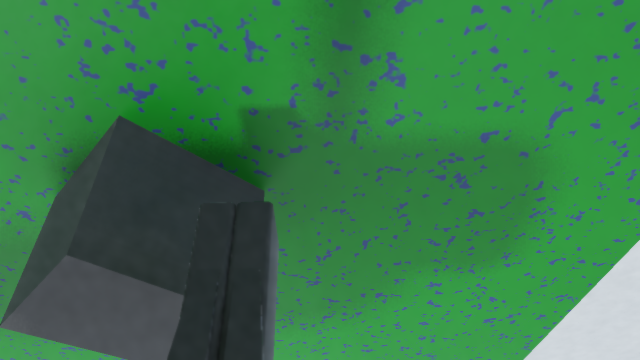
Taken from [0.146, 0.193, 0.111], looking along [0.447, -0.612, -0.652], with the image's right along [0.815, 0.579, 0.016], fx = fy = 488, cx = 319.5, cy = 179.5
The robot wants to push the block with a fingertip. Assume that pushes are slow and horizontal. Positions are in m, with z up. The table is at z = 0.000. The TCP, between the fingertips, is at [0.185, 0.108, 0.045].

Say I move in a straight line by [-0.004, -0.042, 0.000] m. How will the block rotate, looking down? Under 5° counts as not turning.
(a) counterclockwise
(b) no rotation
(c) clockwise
b

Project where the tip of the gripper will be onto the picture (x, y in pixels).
[156, 292]

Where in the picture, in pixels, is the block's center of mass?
[144, 252]

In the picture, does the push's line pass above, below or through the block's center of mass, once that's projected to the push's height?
Through it
